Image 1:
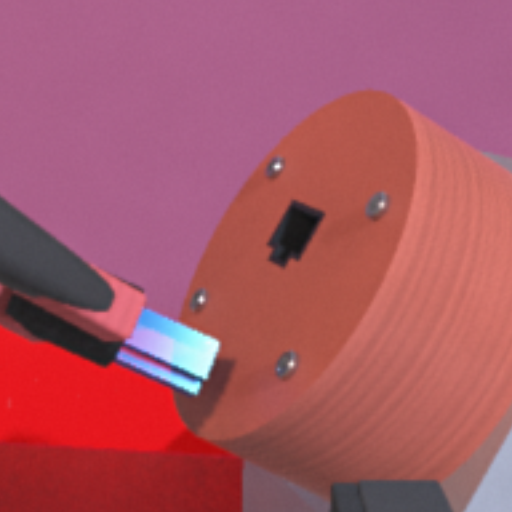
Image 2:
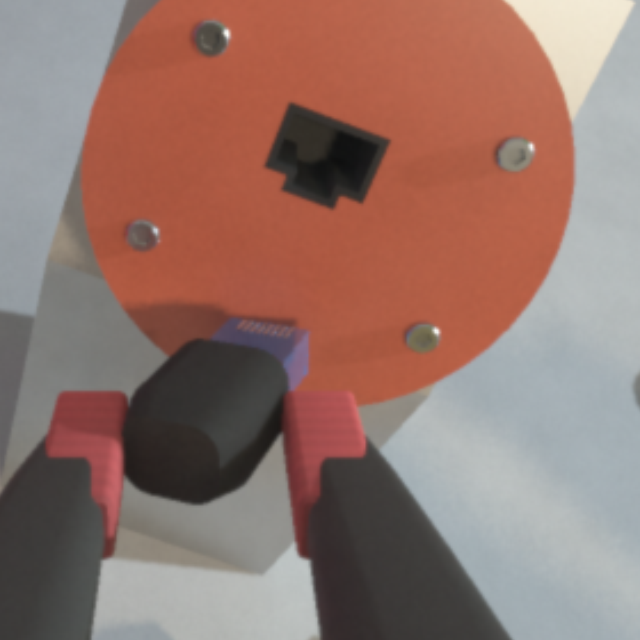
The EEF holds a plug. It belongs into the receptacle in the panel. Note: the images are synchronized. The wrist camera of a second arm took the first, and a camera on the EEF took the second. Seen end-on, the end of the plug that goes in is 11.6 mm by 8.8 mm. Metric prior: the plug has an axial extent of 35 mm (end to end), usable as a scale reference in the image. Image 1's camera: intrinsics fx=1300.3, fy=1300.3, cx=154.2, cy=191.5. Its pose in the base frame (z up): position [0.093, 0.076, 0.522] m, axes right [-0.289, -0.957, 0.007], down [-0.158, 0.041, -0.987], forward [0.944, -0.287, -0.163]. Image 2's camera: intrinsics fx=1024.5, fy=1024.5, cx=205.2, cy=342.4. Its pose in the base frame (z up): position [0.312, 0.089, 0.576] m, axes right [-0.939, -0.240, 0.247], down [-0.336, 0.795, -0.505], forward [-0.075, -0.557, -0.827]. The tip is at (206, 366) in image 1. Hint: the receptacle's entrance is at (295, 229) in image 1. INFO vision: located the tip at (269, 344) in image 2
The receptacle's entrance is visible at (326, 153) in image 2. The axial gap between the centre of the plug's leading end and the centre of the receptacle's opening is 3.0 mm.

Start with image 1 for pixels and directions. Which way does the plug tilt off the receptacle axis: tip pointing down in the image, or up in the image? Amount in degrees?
up, 5°

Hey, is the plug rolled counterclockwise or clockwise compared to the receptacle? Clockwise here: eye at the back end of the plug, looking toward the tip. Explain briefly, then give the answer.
Across its tip, its midline runs from (197, 390) to (216, 342)
Matched to the receptacle, that would run from (195, 390) to (217, 342)
So it's rolled about 20° counterclockwise
Answer: counterclockwise

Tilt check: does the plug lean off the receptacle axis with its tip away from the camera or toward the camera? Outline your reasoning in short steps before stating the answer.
If it were straight, the plug would be seen about 65° from end-on
It's seen about 83° from end-on
Its back end leans 83 - 65 = 18° away from the camera, so its tip points toward the camera
Answer: toward
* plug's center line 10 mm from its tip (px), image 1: (152, 342)
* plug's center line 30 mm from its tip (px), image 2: (186, 442)
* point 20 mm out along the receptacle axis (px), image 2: (331, 198)
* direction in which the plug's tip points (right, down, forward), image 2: [0.38, -0.38, 0.84]
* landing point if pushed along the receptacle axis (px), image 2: (270, 335)
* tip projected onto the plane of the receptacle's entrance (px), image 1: (221, 374)
